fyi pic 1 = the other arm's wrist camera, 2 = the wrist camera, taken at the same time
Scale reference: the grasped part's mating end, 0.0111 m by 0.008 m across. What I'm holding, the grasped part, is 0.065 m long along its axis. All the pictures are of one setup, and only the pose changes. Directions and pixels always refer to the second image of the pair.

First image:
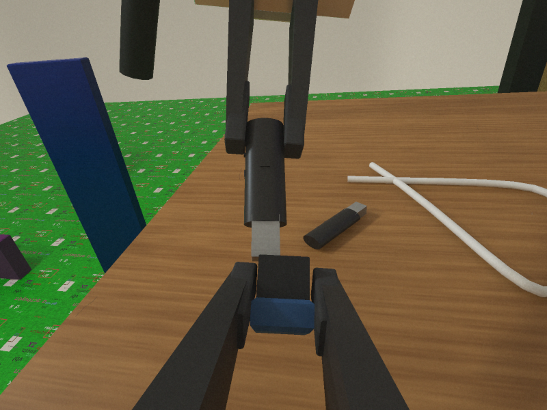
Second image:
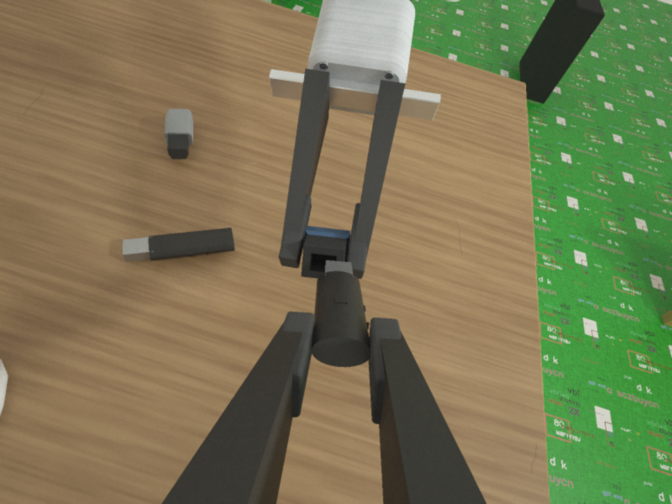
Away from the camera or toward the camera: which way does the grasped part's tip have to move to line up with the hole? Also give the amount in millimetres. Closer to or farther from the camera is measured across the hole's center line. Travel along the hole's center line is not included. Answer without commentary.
Toward, 1.3 mm
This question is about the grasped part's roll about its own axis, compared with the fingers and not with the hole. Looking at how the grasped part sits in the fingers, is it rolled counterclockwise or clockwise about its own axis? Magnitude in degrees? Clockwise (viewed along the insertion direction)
Clockwise, 2 degrees
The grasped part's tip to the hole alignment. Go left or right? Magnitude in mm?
Left, 7.0 mm
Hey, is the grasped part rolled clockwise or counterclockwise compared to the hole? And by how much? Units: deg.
Counterclockwise, 1 degree
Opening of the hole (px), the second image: (322, 263)

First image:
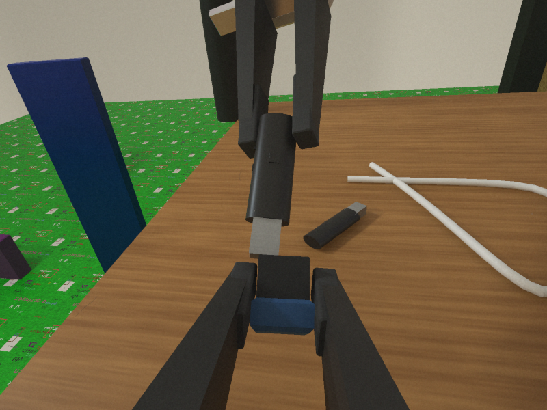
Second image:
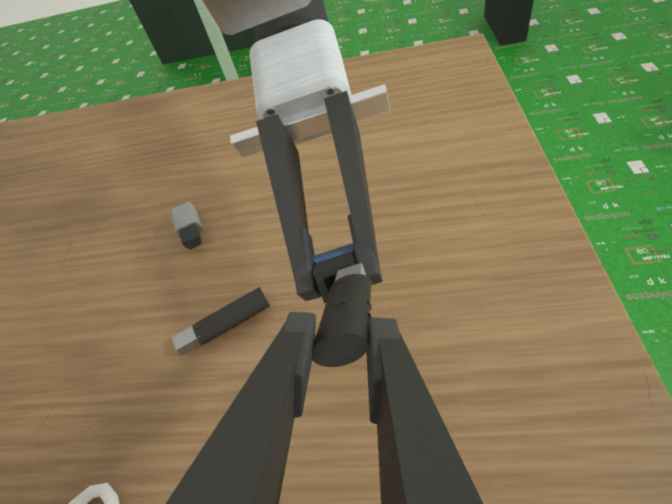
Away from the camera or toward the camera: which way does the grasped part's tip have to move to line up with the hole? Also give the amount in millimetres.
Away, 4.8 mm
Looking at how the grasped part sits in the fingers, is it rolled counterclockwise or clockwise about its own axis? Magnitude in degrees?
Counterclockwise, 24 degrees
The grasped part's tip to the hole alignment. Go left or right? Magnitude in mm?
Left, 6.4 mm
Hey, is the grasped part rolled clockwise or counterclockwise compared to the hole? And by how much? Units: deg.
Counterclockwise, 2 degrees
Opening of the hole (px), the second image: (337, 282)

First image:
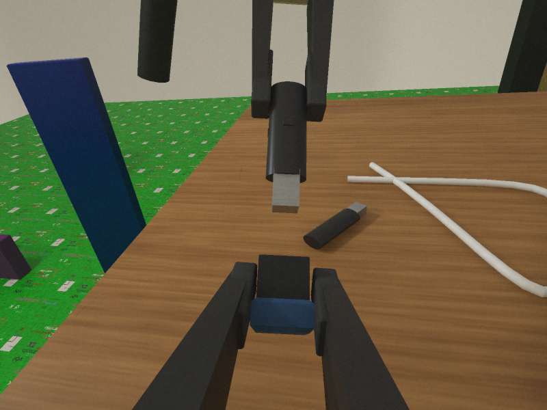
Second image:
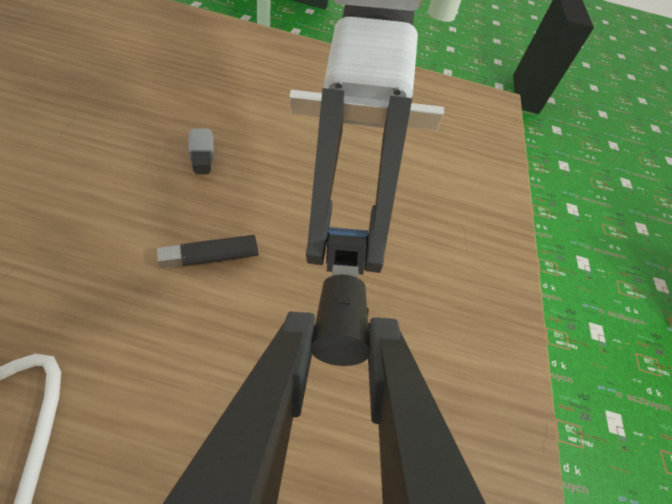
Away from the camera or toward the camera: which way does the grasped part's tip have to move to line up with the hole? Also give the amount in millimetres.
0.0 mm
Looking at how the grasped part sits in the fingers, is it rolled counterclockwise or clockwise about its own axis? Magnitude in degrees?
Clockwise, 1 degree
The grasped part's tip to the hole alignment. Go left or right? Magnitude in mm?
Right, 0.1 mm
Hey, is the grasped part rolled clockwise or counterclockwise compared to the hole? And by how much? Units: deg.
0 degrees
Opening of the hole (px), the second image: (346, 258)
